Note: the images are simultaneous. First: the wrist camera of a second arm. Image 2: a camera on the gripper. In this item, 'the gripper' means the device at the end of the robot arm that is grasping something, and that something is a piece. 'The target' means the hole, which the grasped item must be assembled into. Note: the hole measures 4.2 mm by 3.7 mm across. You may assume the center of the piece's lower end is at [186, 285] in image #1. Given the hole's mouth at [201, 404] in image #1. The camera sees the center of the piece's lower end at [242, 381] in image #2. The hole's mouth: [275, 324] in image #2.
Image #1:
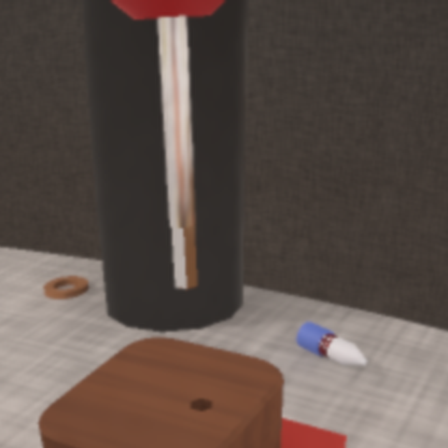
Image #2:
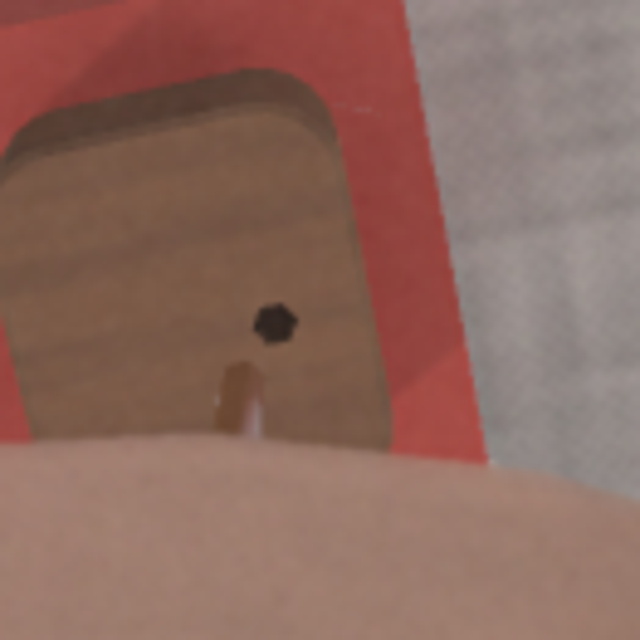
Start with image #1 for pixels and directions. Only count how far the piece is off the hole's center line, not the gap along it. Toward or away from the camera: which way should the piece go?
Toward the camera
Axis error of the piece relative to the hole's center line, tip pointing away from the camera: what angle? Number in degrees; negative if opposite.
-1
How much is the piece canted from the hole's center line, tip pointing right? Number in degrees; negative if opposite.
+1
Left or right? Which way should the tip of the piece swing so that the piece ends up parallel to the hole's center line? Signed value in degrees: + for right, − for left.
-1
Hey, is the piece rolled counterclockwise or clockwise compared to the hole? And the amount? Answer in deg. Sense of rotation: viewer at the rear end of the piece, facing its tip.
Unclear from this view: probably between 21° clockwise and 7° counterclockwise. I'd look again from closer, or from another side.
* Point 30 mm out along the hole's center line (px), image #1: [196, 231]
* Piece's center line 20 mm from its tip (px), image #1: [179, 159]
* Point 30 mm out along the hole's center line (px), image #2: [282, 426]
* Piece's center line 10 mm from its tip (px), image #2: [239, 417]
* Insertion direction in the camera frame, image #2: [0.00, -0.35, 0.94]
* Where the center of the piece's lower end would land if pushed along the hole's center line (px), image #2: [240, 316]
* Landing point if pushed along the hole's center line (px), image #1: [190, 396]
